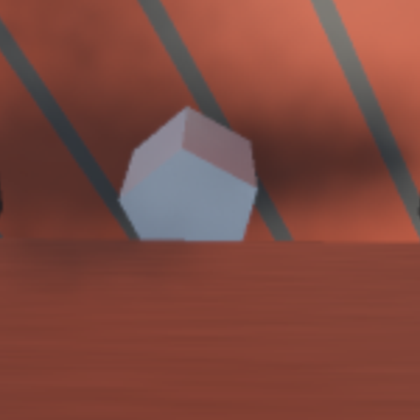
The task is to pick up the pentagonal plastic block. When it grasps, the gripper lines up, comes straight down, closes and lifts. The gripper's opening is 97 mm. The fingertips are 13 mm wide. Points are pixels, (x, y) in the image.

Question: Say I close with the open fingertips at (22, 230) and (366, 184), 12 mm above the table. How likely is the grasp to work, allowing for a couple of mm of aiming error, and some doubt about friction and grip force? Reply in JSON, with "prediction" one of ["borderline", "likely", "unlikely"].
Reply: {"prediction": "likely"}
